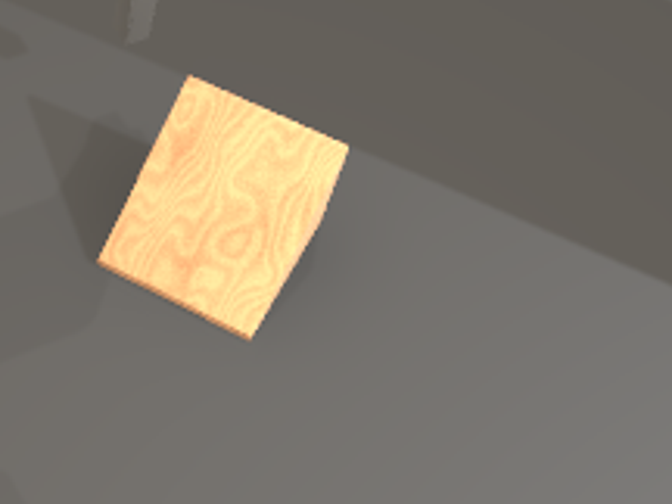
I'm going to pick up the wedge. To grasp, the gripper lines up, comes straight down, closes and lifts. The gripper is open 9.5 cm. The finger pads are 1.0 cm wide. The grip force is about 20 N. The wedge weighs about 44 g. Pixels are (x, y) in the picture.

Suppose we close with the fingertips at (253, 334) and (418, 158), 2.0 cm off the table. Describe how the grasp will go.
The fingers miss it, and close on air.
